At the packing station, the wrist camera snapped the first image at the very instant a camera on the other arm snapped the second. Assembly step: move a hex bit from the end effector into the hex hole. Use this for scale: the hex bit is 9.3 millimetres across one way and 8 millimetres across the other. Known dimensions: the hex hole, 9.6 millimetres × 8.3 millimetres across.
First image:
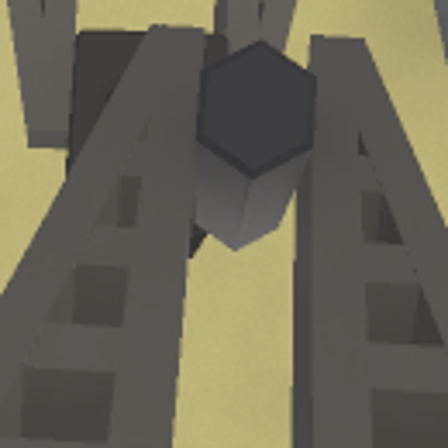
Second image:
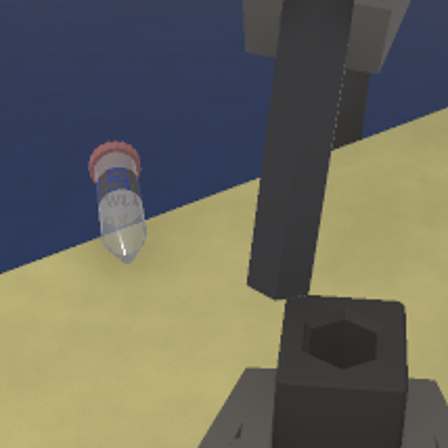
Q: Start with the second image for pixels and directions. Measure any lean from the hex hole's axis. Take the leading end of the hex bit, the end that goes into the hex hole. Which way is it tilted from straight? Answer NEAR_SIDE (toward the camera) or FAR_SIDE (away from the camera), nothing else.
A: NEAR_SIDE
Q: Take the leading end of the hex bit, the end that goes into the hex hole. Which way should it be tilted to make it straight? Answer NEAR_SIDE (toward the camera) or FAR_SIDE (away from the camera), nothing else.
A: FAR_SIDE
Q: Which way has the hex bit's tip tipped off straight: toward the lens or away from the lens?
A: Toward the lens, by 2°.
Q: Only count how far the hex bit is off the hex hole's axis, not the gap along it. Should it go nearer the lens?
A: Yes
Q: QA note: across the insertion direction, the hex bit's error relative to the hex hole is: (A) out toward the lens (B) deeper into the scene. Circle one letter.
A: B
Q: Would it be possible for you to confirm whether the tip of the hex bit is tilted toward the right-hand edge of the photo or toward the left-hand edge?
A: It is tilted toward the left-hand edge.
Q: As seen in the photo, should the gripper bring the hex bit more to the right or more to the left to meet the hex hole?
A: It should bring it more to the right.
